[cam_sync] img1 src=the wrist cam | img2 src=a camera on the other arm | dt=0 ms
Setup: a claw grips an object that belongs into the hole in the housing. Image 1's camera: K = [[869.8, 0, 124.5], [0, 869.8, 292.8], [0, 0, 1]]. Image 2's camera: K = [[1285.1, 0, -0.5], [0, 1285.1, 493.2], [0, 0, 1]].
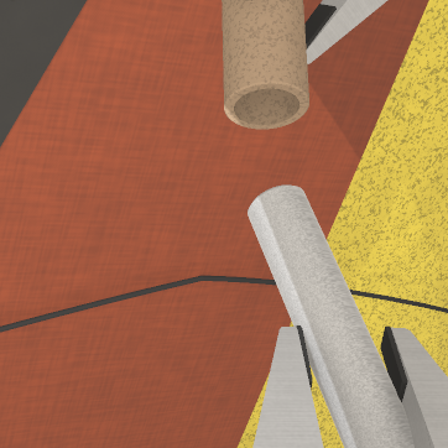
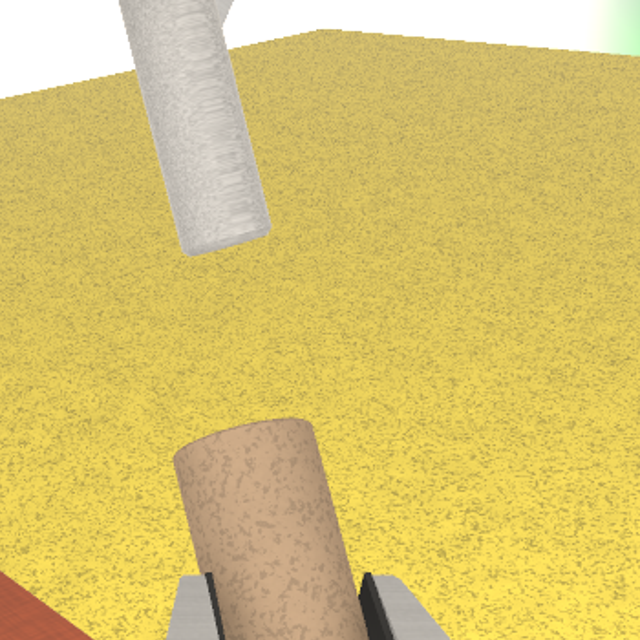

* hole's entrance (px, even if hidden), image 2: (241, 440)

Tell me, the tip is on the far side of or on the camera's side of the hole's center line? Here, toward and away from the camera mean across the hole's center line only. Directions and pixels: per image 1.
camera's side

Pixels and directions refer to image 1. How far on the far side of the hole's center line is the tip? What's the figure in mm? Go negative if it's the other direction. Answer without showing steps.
-5.7
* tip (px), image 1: (274, 201)
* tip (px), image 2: (228, 245)

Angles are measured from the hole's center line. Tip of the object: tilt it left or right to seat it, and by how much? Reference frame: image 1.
Right by 17.8°

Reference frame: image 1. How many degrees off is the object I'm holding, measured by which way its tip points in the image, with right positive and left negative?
-17.8°
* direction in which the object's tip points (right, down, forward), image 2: [0.26, 0.96, 0.10]

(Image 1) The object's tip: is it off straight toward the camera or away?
Away, by 5.5°.
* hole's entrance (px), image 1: (266, 107)
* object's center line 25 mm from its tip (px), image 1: (315, 294)
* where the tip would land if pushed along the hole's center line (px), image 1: (270, 93)
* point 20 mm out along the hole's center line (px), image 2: (209, 313)
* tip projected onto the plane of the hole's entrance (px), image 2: (275, 428)

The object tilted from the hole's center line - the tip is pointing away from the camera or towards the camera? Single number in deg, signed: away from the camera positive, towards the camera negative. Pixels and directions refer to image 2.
18.6
